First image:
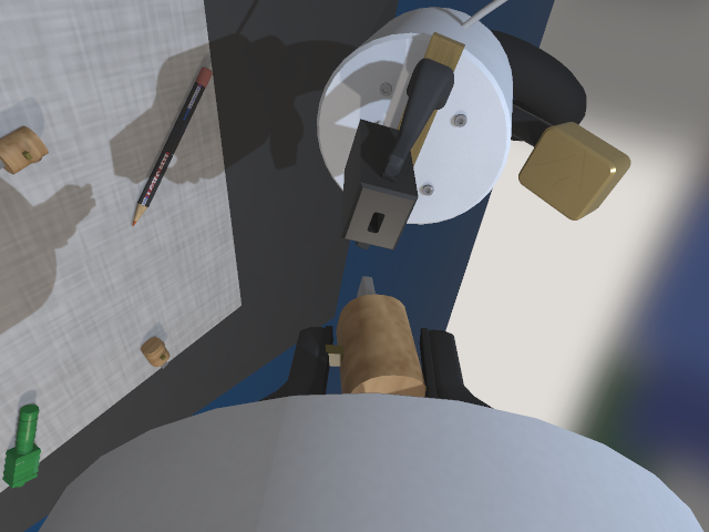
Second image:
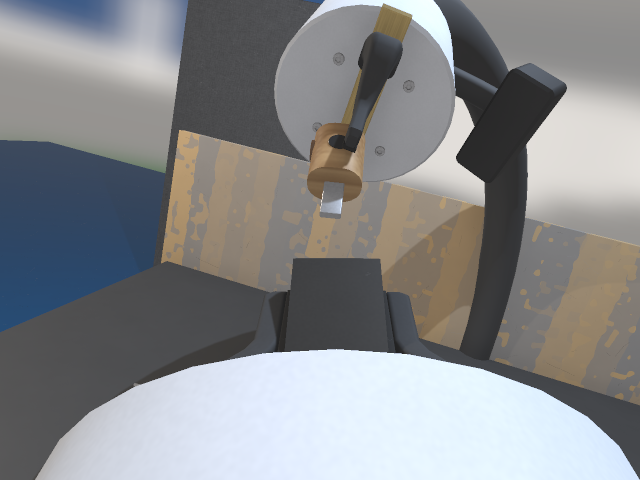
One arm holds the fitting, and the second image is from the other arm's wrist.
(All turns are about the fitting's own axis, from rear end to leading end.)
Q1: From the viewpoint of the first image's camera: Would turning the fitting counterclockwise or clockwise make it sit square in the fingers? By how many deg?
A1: Counterclockwise, 13°
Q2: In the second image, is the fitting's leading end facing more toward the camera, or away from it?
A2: Toward
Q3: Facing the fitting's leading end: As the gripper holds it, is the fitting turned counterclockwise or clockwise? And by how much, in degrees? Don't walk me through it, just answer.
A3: Counterclockwise, 13°
